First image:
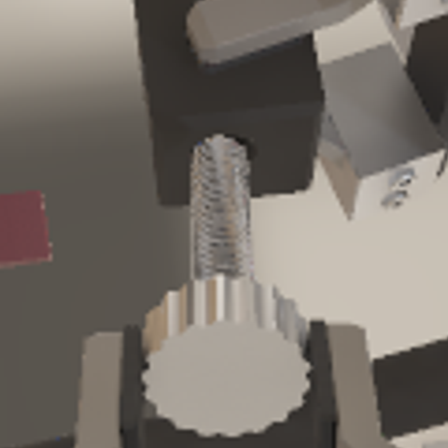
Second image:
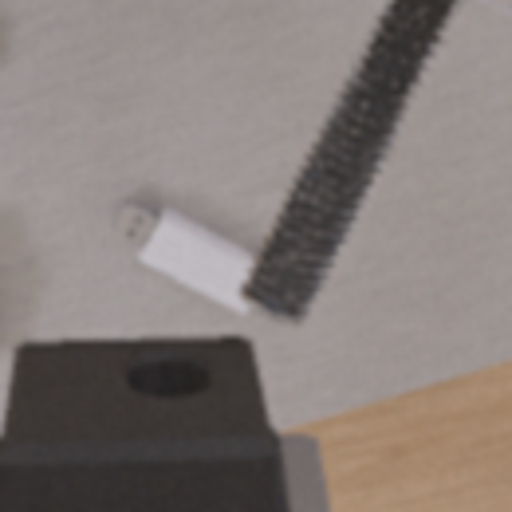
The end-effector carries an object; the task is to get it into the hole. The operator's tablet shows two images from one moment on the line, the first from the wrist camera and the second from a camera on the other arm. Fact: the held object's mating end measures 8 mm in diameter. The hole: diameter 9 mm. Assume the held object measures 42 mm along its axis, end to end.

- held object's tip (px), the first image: (218, 159)
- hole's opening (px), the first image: (222, 154)
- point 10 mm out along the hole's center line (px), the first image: (232, 215)
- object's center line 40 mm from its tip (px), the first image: (226, 367)
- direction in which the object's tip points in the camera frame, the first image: [-0.05, -0.70, 0.71]
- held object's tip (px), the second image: (270, 308)
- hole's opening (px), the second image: (169, 373)
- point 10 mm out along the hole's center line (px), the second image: (168, 283)
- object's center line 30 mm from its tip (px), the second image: (410, 27)
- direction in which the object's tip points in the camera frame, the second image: [-0.42, 0.84, 0.35]
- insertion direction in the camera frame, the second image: [0.00, 0.86, 0.51]
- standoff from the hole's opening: 0.63 cm
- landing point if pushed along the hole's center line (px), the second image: (268, 364)
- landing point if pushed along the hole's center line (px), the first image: (212, 119)
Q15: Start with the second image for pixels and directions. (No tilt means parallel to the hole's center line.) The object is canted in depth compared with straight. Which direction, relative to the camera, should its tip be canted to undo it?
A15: Away from the camera
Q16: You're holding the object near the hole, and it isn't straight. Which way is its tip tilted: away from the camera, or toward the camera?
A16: toward
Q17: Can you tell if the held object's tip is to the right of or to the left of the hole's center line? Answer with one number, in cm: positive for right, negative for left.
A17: 1.03
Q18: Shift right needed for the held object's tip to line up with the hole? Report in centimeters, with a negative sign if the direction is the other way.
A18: -1.03
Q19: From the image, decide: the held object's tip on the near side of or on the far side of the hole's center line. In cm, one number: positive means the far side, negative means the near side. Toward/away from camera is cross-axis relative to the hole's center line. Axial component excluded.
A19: 0.23
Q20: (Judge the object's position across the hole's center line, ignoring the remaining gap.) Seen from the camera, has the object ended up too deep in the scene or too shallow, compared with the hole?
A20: Too deep
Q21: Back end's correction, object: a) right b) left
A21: b
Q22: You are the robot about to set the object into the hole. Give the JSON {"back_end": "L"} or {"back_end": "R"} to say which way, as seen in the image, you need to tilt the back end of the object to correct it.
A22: {"back_end": "L"}
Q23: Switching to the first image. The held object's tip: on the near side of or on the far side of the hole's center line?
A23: near side
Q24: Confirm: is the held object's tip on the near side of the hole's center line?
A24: yes
